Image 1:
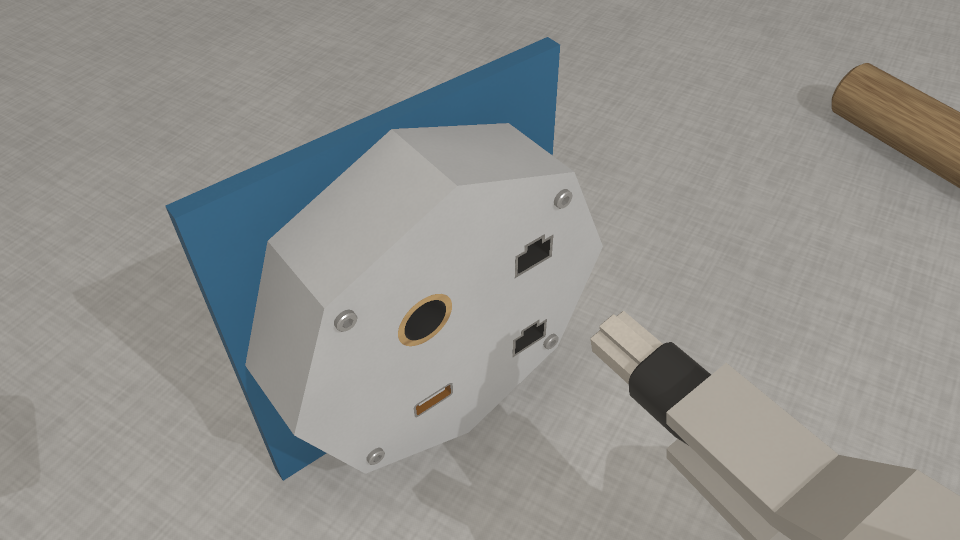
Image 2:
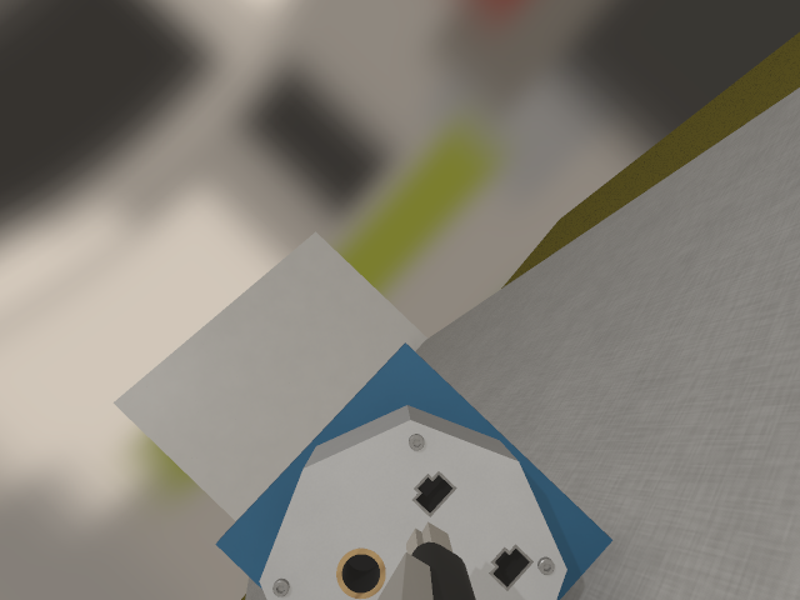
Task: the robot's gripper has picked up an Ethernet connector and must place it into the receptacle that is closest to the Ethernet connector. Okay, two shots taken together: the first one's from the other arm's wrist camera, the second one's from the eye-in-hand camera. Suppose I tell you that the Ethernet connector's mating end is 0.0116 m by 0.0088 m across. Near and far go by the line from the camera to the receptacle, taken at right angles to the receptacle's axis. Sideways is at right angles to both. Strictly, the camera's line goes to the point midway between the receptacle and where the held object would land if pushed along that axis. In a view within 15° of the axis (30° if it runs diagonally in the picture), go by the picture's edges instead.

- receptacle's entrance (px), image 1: (534, 256)
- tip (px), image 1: (607, 330)
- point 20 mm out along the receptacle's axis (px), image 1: (581, 297)
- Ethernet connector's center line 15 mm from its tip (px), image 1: (649, 368)
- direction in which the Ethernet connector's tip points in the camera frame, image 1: [-0.61, -0.57, 0.54]
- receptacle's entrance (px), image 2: (434, 494)
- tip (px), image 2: (427, 545)
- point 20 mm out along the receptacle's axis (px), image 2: (440, 518)
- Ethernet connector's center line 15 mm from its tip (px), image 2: (432, 576)
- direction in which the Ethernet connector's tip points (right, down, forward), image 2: [-0.02, 0.04, 1.00]
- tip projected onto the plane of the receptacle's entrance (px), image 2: (419, 497)
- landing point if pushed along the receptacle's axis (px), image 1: (522, 255)
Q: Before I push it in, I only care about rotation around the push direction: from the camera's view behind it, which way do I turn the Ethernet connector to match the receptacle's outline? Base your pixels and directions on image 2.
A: Clockwise
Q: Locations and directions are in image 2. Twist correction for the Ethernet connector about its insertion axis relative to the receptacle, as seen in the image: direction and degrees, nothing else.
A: clockwise 13°
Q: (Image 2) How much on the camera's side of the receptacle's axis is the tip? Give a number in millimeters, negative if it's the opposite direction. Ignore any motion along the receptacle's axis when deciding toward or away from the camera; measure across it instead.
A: 0.0
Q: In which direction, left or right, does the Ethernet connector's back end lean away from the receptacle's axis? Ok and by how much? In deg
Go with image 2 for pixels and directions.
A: 0 degrees
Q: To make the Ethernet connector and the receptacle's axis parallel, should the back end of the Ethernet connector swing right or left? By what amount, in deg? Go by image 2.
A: 0 degrees
